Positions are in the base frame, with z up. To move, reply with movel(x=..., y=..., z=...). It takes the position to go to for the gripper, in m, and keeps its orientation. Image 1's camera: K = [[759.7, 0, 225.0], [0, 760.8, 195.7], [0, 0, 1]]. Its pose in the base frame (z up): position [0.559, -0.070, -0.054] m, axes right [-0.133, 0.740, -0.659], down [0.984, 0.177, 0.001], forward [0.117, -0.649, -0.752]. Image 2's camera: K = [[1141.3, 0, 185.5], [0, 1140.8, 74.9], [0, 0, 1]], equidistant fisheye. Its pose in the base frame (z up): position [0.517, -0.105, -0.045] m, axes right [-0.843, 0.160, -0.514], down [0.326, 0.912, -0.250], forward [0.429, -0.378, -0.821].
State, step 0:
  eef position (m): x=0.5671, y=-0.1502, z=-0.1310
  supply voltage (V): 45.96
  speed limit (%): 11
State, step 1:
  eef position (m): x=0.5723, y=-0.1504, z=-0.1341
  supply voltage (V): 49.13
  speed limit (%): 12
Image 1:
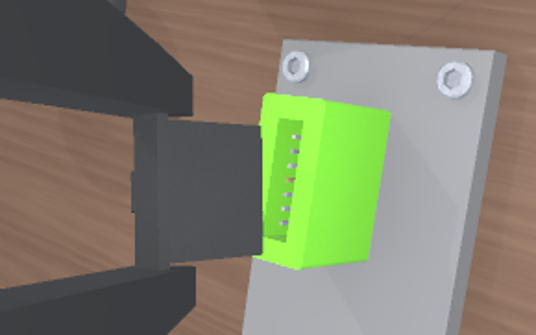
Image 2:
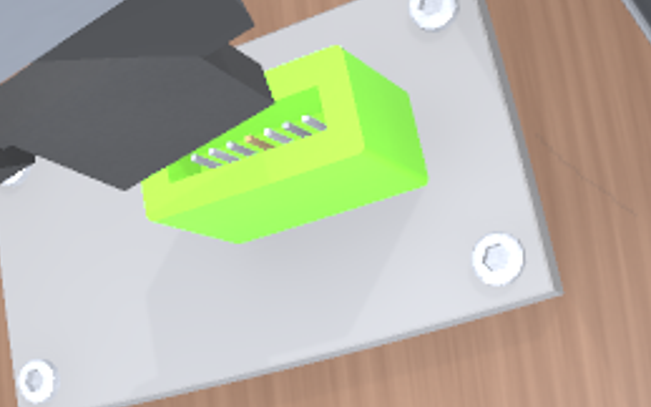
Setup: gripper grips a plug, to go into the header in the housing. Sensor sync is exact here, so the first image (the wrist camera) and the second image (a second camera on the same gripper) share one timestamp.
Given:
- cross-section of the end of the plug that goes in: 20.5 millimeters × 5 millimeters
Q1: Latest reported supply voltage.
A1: 49.13 V

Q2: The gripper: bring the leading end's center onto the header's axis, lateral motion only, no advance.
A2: movel(x=0.5706, y=-0.1511, z=-0.1341)

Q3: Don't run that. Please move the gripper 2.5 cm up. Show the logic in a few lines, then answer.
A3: Now at x=0.5723, y=-0.1504, z=-0.1341
Move by x=0.0000, y=0.0000, z=0.0250
x: 0.5723 + 0.0000 = 0.5723
y: -0.1504 + 0.0000 = -0.1504
z: -0.1341 + 0.0250 = -0.1091
So: movel(x=0.5723, y=-0.1504, z=-0.1091)
